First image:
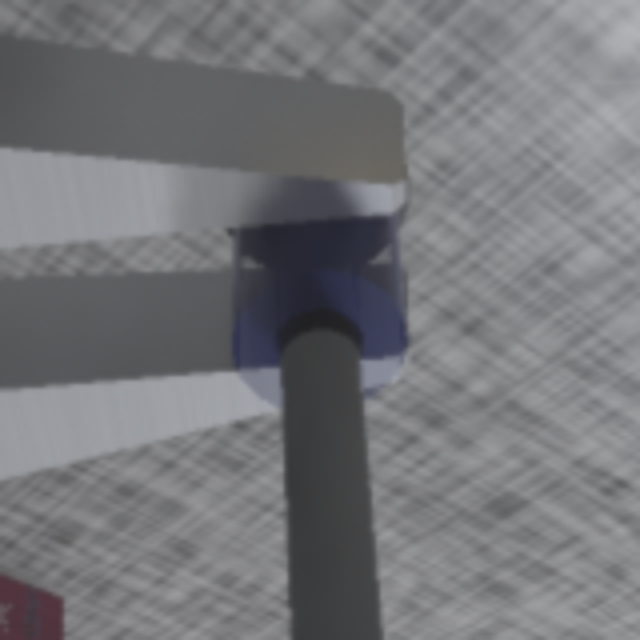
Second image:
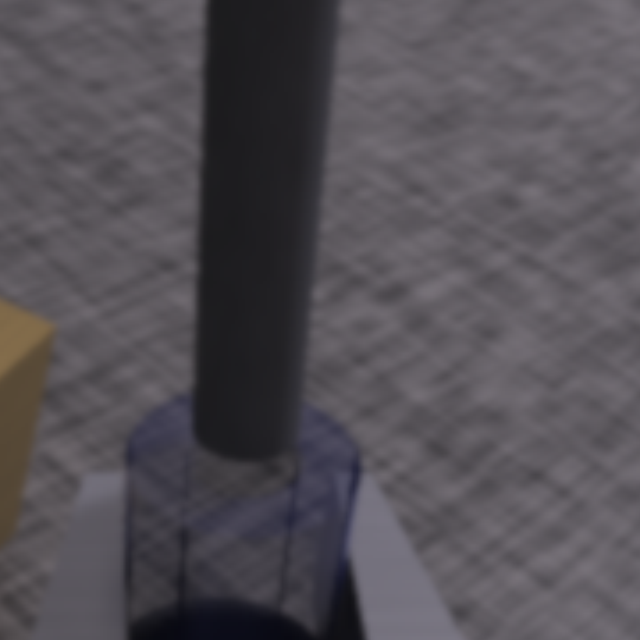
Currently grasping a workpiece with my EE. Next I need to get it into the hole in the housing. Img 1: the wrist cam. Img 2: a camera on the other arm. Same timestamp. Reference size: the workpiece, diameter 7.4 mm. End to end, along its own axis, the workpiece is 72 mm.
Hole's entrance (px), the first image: x=319, y=345
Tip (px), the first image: x=320, y=363
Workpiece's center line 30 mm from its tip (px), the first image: x=334, y=597
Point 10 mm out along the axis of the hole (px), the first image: x=321, y=417
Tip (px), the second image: x=245, y=428
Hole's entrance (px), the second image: x=243, y=458
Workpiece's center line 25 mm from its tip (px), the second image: x=268, y=77
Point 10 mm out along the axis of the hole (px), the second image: x=254, y=338
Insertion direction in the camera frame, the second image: [0.00, 0.73, 0.68]
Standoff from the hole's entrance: 3 mm
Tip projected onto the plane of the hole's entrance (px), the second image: x=243, y=457
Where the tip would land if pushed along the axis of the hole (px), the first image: x=319, y=345
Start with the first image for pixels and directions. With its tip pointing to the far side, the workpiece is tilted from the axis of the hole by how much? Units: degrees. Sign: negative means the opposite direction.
1
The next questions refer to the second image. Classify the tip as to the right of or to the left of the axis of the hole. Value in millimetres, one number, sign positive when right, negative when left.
0
